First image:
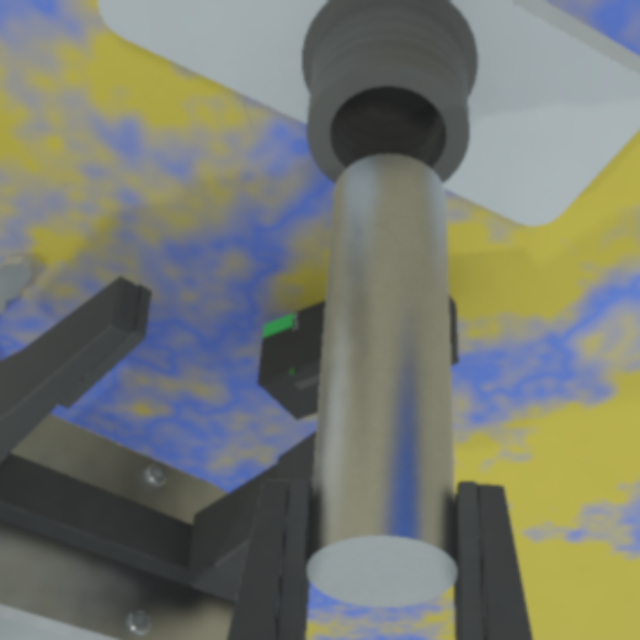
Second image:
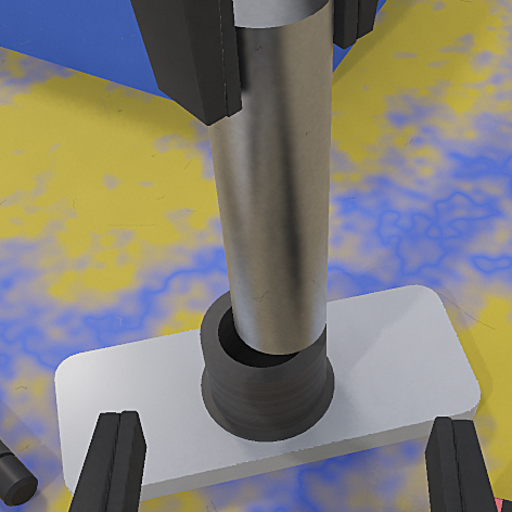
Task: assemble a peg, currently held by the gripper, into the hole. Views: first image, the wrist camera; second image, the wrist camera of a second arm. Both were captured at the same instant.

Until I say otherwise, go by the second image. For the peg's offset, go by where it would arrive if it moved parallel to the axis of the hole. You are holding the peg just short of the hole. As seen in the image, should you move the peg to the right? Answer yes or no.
No
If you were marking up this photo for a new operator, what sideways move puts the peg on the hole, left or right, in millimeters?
Left, 3 mm
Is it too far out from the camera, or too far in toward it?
Too far in toward the camera, 4 mm.
